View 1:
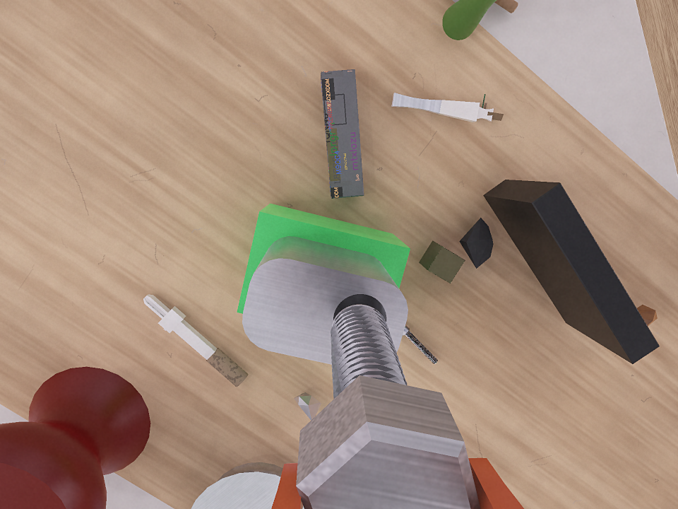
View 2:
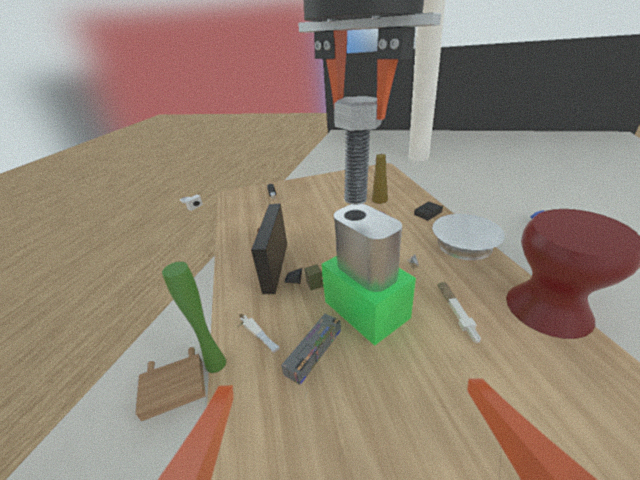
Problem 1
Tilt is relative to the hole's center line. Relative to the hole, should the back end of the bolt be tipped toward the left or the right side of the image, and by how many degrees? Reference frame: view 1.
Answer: Toward the right side, 1.8 degrees
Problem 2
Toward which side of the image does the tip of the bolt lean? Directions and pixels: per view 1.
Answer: Right
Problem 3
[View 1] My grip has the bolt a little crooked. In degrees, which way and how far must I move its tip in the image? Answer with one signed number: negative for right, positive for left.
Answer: 1.8°
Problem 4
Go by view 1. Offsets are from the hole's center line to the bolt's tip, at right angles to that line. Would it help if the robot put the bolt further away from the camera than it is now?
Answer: Yes
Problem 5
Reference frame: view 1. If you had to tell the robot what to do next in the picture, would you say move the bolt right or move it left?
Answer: I'd say move it right.
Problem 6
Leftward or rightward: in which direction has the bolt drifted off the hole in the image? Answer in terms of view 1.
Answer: Leftward
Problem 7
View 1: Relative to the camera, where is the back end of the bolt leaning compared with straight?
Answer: Away from the camera
